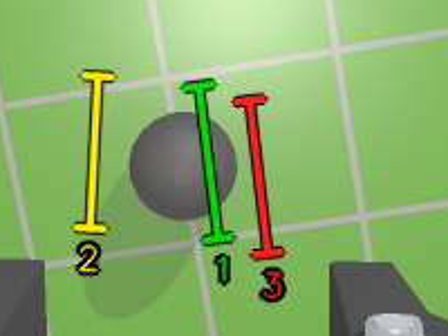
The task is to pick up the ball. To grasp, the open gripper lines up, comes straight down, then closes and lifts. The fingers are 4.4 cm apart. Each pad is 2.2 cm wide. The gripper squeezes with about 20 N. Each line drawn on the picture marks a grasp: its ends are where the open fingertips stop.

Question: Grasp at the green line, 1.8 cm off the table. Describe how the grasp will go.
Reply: It's held firmly, and lifts cleanly.
